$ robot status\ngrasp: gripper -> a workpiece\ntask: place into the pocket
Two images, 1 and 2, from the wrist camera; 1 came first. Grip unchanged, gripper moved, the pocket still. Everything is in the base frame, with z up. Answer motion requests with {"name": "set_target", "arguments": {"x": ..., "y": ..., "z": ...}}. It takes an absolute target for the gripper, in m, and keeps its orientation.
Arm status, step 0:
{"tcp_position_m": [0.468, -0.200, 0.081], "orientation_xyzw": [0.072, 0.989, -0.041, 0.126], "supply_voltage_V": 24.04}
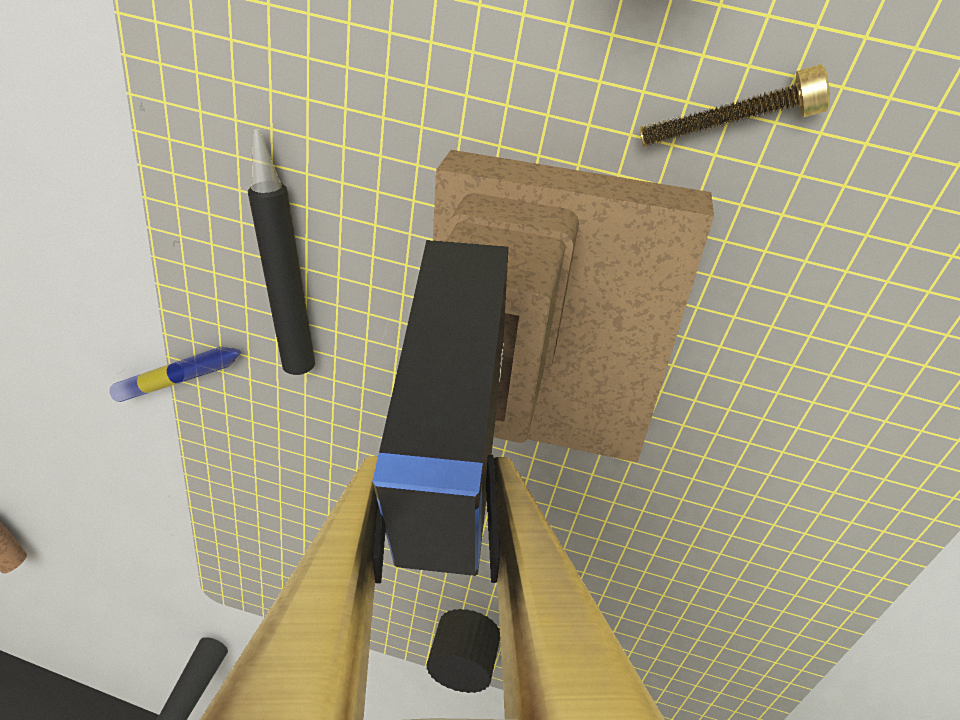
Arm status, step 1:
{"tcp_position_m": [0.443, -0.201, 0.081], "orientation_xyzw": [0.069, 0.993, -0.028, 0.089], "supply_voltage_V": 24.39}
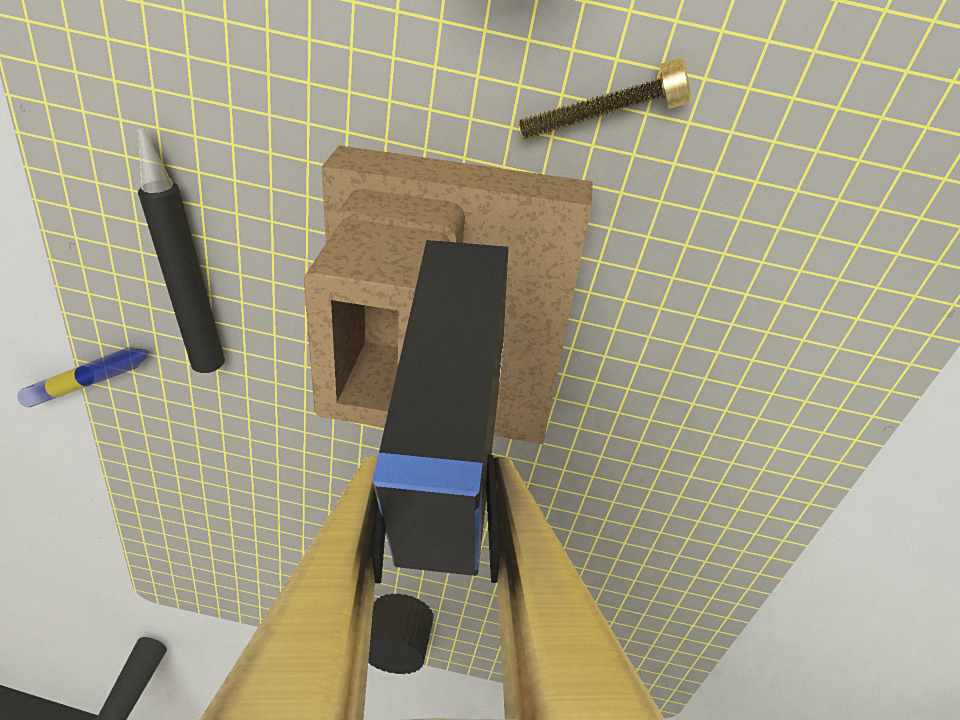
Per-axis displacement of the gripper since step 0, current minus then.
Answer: [-0.025, -0.001, 0.000]
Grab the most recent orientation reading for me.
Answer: [0.069, 0.993, -0.028, 0.089]
